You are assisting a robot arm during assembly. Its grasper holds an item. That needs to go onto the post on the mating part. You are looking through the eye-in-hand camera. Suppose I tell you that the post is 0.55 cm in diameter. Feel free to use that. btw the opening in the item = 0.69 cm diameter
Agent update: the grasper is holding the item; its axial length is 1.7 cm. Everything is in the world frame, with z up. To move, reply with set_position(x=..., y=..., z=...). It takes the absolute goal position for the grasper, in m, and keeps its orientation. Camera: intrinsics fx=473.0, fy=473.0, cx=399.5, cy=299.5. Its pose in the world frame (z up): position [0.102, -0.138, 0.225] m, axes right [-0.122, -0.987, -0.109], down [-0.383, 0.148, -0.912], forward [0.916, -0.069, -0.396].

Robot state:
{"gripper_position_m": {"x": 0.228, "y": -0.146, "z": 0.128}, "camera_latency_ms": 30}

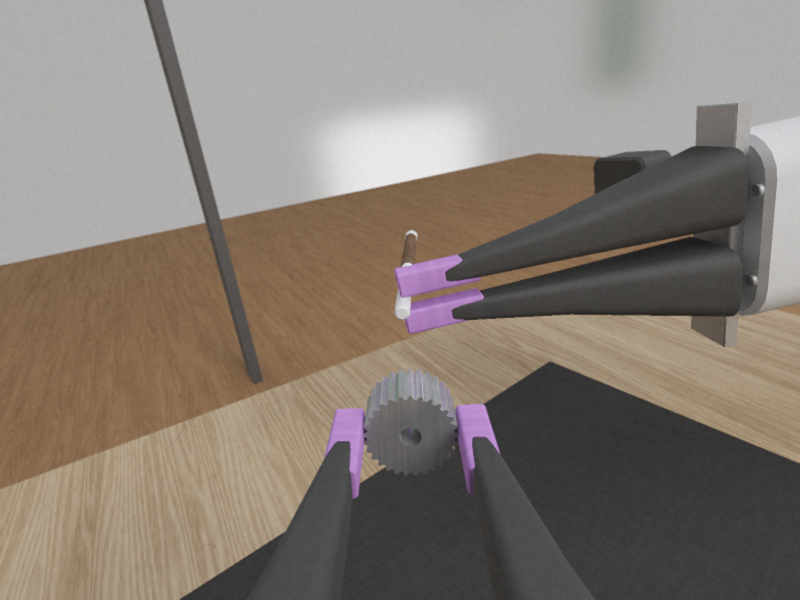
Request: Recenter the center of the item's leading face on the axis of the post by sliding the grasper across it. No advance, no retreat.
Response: set_position(x=0.230, y=-0.146, z=0.155)
